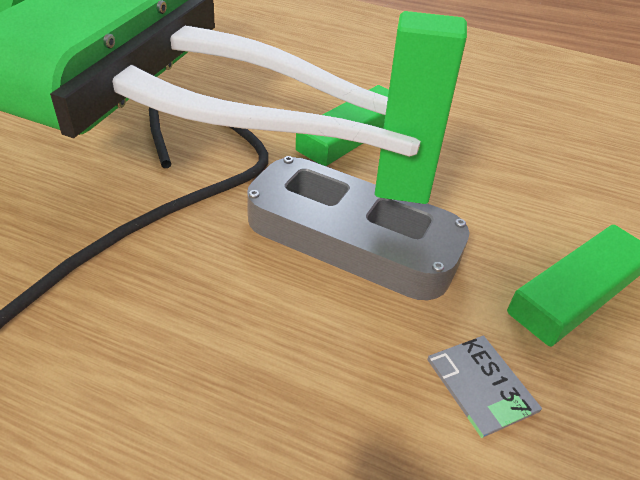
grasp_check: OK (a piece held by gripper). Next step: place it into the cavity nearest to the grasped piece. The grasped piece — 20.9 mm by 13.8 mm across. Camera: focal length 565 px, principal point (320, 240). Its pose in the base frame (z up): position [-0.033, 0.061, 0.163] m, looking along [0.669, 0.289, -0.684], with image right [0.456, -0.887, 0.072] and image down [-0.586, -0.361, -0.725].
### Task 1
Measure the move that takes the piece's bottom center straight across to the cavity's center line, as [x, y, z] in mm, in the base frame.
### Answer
[0.6, -1.3, 0.0]
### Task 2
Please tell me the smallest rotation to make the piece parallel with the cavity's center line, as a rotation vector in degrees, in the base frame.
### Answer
[1, 2, 0]
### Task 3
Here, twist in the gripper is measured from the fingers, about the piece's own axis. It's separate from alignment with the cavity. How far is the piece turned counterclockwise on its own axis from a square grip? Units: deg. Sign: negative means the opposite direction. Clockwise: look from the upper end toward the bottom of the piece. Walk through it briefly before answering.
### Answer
Across its bottom, its midline runs from (377, 187) to (426, 194)
Square in the fingers, that would run from (378, 184) to (426, 197)
So it's rolled about 11° counterclockwise
So: 11
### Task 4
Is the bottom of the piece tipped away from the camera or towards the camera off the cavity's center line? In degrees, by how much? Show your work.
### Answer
Bottom at (402, 190)
50 mm back along its center line: (423, 73)
If it were straight, that would be at (428, 71)
The difference has a component of 2.6 px towards the camera
At about 1.38 px/mm, that's 2.6 / 1.38 = 1.9 mm
Its upper end leans asin(1.9 / 50) = 2° that way, so its bottom points away from the camera
So: away, 2°
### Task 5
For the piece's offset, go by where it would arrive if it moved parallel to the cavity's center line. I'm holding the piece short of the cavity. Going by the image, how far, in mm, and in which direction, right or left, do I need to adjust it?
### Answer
1.4 mm, right
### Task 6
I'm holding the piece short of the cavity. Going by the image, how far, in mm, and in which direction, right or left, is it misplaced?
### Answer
1.4 mm, left
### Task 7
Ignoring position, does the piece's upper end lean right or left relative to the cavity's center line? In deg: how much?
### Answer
left, 1°
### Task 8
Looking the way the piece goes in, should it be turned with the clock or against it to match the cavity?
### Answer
With it
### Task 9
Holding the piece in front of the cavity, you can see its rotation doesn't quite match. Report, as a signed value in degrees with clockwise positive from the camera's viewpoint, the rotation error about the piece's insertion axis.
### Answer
-17 degrees
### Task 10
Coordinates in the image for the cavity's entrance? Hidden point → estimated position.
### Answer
(399, 217)
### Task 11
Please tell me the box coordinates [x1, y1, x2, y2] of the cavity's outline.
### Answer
[365, 196, 434, 240]
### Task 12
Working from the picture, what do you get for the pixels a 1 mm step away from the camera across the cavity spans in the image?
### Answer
1.6
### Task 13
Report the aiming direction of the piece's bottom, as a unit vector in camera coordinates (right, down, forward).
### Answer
[-0.04, 0.71, 0.71]
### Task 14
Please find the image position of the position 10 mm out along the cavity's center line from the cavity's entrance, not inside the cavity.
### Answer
(404, 198)
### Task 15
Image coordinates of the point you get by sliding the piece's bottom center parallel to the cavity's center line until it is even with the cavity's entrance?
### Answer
(396, 217)
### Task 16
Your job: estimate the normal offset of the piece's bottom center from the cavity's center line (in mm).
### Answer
1.4 mm
